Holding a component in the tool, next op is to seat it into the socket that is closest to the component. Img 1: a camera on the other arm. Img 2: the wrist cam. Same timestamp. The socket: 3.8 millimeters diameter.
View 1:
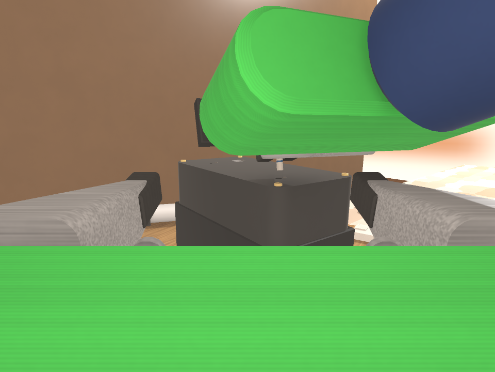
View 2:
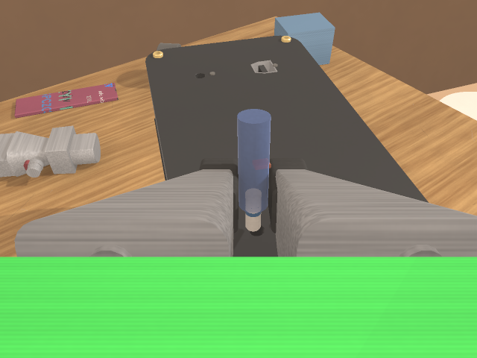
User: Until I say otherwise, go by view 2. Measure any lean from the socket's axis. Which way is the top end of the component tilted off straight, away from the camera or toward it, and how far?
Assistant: Away from the camera, 9 degrees

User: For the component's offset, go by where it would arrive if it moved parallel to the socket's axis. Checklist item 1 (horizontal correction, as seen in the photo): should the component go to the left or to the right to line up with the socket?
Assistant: Right

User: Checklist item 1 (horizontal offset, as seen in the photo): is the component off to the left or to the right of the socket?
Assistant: Left

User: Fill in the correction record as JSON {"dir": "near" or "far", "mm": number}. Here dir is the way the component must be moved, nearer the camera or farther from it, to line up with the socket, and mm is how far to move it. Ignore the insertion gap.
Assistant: {"dir": "far", "mm": 3.5}

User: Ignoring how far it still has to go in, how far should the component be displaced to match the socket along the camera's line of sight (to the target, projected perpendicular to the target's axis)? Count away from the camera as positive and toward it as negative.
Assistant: +3.5 mm
